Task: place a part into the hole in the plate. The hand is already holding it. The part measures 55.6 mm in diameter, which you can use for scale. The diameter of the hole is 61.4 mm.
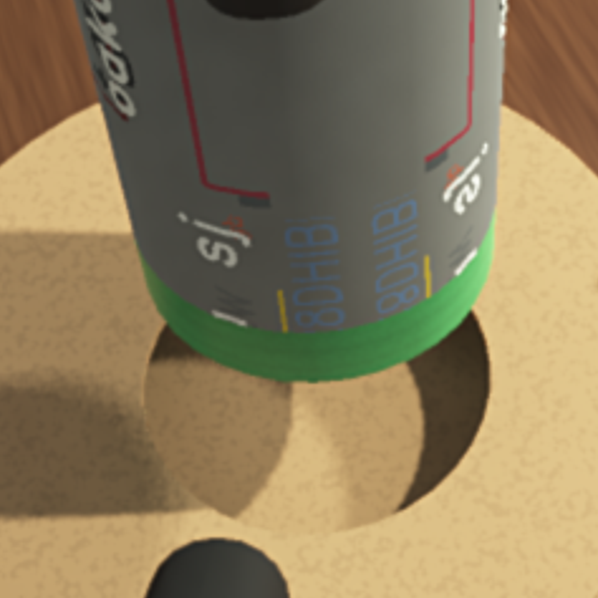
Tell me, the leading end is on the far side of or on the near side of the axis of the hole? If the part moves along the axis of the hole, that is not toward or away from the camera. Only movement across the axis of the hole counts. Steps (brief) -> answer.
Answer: Leading end at [319, 246], hole at [316, 372]
Gap along the axis ≈ 31.9 mm
Pushed straight in, it lands at [333, 352]
Its miss has a component of 17.4 px to the far side
Scale that way ≈ 4.82 px/mm
Offset = 17.4 / 4.82 = 3.6 mm
Final answer: Far side
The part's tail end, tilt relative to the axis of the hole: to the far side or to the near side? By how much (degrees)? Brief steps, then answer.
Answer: If it were straight, the part would be seen about 37° from end-on
It's seen about 41° from end-on
Its tail end leans 41 - 37 = 4° to the far side, so its leading end points to the near side
Final answer: Far side, 4°
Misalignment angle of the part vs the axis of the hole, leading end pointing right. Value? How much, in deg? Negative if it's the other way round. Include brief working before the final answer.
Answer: Leading end at [319, 246]
30 mm back along its center line: [305, 110]
If it were straight, that would be at [302, 121]
The difference has a component of 4.5 px right
At about 7.04 px/mm, that's 4.5 / 7.04 = 0.6 mm
Its tail end leans asin(0.6 / 30) = 1° that way, so its leading end points left
Final answer: -1
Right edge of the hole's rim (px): [487, 347]
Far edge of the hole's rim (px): [297, 235]
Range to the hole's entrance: 24.7 cm
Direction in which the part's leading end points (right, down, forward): [0.02, 0.65, 0.76]
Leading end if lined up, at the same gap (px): [300, 267]
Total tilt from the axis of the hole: 4°
